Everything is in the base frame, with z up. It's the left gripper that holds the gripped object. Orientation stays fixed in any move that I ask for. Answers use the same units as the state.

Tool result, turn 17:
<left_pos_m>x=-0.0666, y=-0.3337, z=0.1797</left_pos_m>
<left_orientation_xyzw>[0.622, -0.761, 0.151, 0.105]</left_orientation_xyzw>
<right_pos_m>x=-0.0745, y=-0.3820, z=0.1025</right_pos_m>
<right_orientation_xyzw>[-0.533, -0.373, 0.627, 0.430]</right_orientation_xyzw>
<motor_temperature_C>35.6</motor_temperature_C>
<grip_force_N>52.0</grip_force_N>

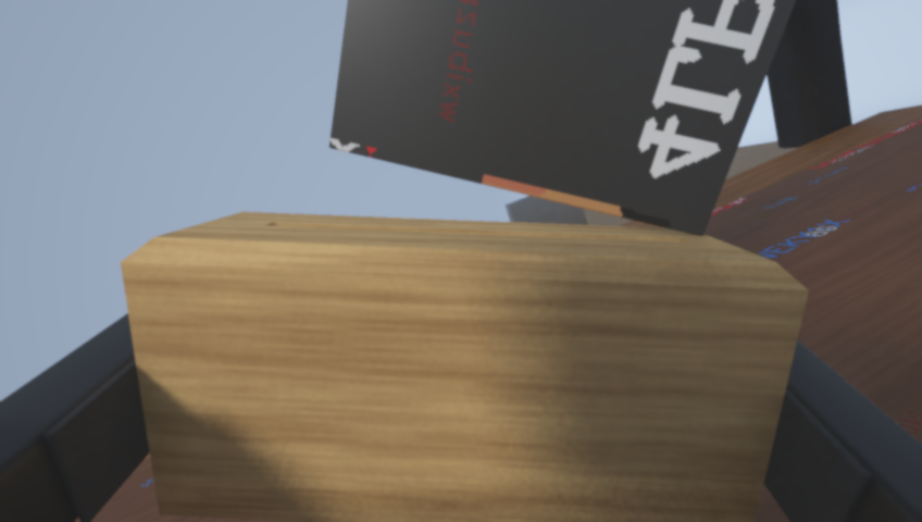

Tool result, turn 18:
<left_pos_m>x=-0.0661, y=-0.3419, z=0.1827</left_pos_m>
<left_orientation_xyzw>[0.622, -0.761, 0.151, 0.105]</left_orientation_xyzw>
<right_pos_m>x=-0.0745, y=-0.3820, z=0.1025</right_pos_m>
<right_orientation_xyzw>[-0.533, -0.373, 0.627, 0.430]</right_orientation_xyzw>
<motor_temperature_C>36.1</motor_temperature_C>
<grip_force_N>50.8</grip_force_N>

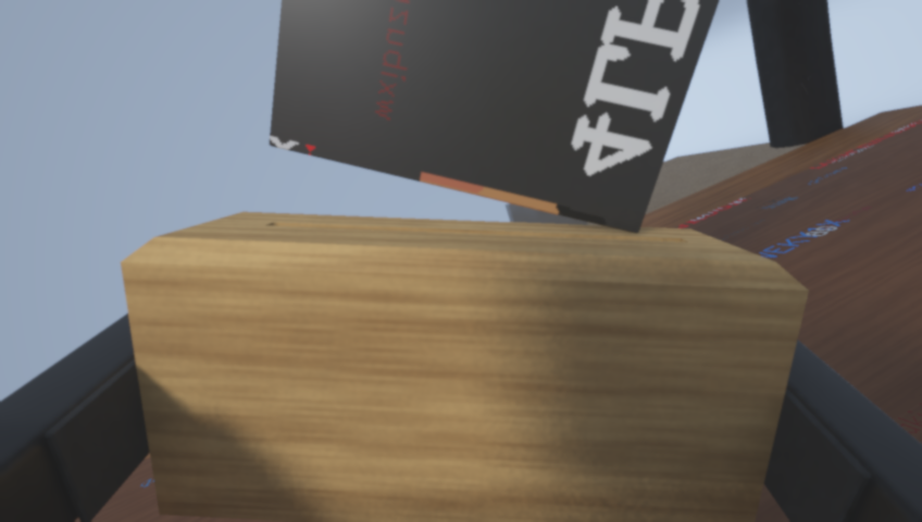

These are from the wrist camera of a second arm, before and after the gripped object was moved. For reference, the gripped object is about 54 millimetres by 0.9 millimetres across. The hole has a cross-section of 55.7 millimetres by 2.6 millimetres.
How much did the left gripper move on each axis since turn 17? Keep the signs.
x=0.0005, y=-0.0082, z=0.0030
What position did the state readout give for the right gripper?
x=-0.0745, y=-0.3820, z=0.1025
